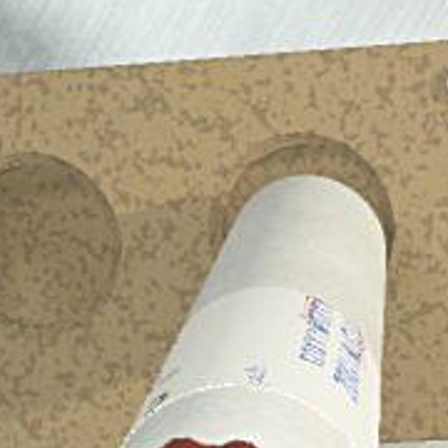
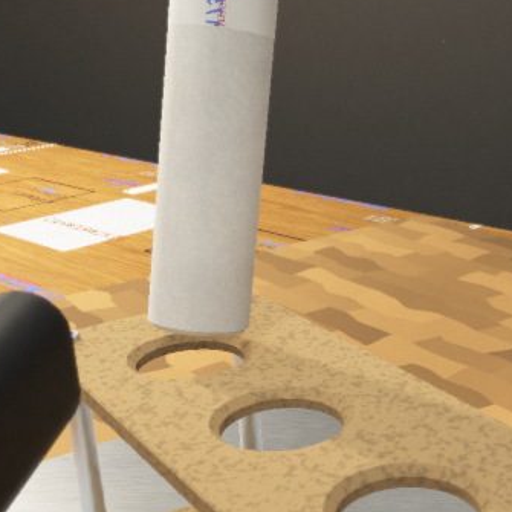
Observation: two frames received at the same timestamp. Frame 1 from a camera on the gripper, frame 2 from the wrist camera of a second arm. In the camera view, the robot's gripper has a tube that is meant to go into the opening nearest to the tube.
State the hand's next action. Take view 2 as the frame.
Swing the tube's rear end 10° left and 9° towards the camera, pivoting on its tip. Move the tube 0.21 cm left and 0.25 cm towards the camera. Then guide it straight in.

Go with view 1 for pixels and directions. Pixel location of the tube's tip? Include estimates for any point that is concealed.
(308, 252)

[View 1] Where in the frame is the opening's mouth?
(300, 229)

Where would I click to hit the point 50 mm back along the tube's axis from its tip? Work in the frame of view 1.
(276, 374)

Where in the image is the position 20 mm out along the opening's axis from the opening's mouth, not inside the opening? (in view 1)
(272, 228)

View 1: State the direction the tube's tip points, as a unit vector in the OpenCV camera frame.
[0.00, -0.38, 0.92]

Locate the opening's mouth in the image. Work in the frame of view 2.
(190, 353)

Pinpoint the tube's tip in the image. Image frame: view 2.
(198, 326)

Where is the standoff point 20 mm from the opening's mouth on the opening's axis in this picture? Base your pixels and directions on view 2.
(179, 254)

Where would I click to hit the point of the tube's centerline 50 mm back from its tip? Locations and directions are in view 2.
(219, 62)

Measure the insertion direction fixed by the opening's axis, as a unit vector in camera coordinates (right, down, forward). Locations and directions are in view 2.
[0.01, 0.93, 0.35]

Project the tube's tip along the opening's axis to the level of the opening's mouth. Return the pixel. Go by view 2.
(200, 347)

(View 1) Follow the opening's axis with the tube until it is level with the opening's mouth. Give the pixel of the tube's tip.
(313, 252)

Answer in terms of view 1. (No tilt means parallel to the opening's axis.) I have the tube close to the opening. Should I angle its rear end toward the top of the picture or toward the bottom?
Top

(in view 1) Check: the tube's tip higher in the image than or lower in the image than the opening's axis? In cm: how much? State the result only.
lower, 0.28 cm

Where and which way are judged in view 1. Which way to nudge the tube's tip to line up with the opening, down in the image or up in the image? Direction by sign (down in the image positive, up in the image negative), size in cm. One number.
-0.28
